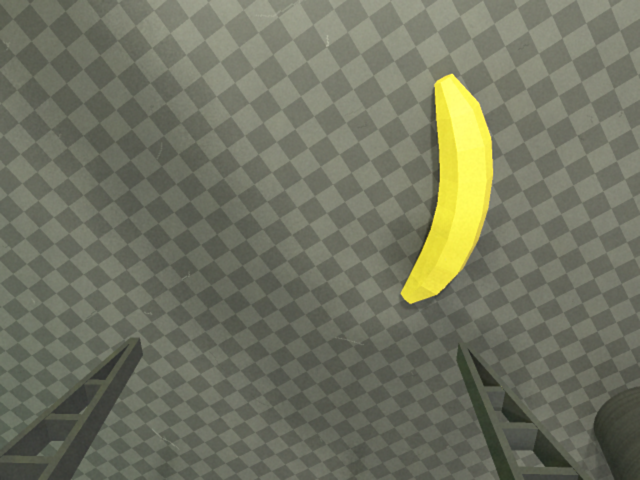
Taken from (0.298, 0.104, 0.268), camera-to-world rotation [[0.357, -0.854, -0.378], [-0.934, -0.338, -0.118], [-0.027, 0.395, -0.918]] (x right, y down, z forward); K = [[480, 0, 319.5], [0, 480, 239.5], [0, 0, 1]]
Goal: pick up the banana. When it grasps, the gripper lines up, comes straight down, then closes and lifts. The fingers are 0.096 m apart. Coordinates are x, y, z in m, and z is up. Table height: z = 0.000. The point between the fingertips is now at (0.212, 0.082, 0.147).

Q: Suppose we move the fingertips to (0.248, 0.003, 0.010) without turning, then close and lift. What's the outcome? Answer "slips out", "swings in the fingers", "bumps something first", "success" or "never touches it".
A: success
